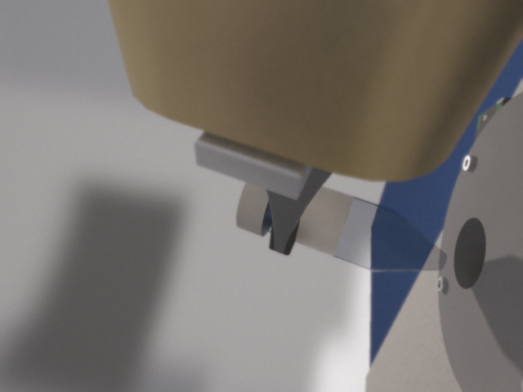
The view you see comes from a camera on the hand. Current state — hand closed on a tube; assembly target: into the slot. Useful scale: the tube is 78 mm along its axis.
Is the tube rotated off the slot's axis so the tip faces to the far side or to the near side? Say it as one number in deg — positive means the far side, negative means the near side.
-2

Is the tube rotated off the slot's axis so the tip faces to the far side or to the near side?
near side

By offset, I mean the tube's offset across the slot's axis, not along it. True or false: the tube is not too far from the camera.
False

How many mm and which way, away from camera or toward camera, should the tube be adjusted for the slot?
4.1 mm toward the camera.

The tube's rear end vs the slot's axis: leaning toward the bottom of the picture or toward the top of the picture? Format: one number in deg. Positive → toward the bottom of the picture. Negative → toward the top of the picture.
-10

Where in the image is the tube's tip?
(443, 262)

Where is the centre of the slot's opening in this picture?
(468, 252)

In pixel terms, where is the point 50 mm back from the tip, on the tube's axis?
(315, 216)

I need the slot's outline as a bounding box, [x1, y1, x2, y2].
[453, 217, 485, 289]

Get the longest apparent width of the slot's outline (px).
72 px

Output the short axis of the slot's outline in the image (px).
31 px

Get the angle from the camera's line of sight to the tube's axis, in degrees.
74°

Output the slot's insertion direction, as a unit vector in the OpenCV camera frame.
[0.97, 0.17, -0.15]

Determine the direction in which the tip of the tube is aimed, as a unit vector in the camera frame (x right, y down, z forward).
[0.92, 0.33, -0.21]

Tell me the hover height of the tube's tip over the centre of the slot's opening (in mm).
6.6 mm

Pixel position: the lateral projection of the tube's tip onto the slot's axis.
(449, 249)
